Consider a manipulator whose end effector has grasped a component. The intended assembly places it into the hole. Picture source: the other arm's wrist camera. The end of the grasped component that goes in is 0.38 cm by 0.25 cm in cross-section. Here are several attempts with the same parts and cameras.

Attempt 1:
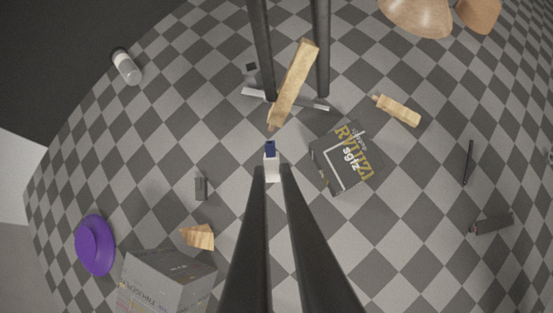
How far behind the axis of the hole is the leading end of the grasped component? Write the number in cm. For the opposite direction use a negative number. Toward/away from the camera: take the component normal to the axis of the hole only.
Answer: -0.1
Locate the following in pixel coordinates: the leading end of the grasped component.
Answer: [270, 129]
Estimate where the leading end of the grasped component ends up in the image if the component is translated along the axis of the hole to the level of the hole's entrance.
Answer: [272, 143]
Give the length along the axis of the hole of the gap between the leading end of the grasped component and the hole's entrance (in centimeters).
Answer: 0.8 cm

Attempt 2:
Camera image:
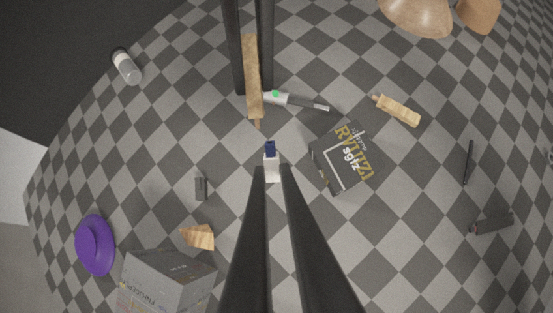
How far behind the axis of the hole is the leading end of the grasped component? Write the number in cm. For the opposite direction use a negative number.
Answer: 0.2
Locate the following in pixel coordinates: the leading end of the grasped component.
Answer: [257, 128]
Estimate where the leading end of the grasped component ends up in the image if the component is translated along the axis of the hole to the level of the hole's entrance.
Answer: [259, 142]
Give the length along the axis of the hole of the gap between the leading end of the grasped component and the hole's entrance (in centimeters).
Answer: 0.8 cm

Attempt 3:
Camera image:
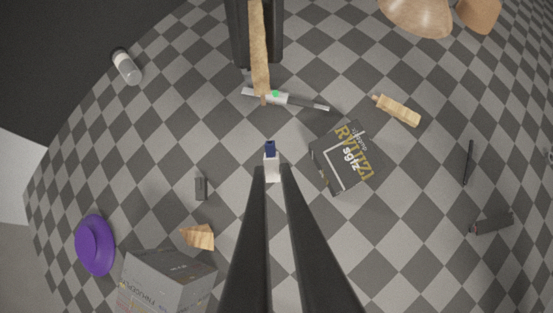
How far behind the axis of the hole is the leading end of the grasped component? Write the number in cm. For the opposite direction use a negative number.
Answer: -0.6
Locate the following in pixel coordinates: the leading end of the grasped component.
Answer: [263, 104]
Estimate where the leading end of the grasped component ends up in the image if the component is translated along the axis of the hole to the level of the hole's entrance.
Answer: [268, 146]
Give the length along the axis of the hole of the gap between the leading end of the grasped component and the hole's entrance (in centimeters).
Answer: 2.4 cm

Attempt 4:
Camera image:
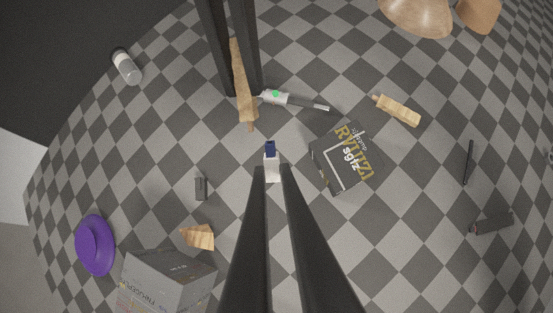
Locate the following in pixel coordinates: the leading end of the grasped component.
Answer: [251, 131]
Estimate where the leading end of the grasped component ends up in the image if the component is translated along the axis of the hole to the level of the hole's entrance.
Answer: [253, 143]
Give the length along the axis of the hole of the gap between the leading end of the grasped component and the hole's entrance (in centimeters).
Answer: 0.7 cm

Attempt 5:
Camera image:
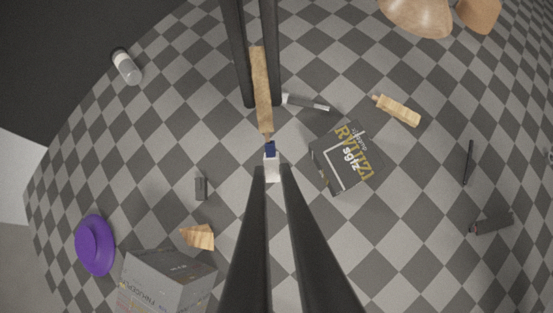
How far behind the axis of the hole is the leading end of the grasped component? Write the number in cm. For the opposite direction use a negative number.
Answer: 0.0
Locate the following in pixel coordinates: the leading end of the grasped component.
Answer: [267, 141]
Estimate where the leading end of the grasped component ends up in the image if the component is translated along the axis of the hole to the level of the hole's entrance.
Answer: [267, 142]
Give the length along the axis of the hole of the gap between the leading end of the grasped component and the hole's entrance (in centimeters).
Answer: 0.1 cm

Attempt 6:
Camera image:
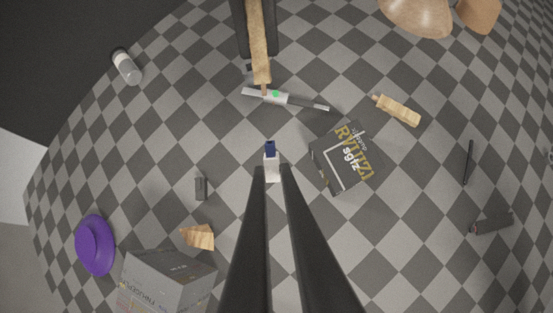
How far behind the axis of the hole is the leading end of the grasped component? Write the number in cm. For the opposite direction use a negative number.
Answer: 0.0
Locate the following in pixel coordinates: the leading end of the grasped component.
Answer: [264, 95]
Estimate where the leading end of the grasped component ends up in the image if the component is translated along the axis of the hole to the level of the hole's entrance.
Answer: [269, 142]
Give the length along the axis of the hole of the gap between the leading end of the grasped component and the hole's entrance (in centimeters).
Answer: 2.7 cm

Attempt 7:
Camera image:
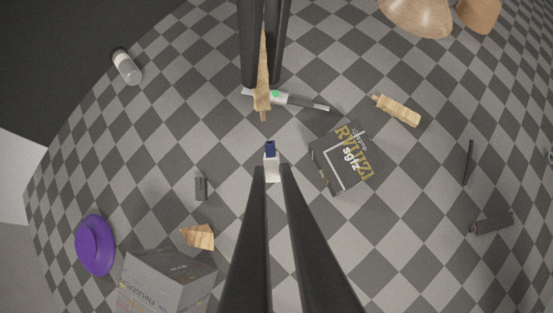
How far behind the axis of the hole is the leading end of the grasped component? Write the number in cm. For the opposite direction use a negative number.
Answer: 0.9
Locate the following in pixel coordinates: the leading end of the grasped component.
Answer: [263, 120]
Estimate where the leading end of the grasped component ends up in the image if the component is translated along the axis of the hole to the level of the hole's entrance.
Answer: [265, 137]
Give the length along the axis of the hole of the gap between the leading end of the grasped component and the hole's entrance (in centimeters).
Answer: 1.1 cm

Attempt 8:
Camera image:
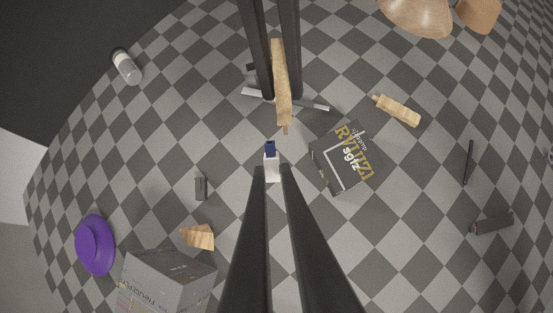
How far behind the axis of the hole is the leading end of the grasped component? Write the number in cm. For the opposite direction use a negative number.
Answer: 0.0
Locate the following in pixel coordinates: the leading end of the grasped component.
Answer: [285, 133]
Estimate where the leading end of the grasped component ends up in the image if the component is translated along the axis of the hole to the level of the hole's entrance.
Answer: [286, 141]
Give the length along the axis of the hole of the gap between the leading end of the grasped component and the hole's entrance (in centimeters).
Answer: 0.4 cm
